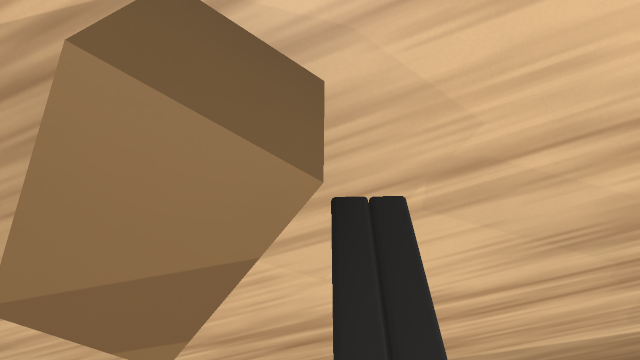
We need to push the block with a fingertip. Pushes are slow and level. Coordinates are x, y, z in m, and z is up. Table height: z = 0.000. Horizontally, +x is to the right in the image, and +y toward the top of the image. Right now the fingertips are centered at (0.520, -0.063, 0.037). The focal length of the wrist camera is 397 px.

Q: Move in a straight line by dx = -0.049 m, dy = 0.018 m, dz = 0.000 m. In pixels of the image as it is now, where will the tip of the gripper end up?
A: (183, 176)

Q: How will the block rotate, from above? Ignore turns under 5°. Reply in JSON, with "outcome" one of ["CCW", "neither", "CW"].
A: {"outcome": "CCW"}

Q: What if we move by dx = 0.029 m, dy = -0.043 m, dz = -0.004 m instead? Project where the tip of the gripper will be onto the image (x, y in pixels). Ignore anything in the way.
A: (438, 313)

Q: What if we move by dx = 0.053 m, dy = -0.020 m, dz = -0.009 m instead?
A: (521, 256)

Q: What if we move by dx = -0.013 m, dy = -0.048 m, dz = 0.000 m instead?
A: (321, 329)

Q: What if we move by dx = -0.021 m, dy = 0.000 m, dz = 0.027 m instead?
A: (285, 310)
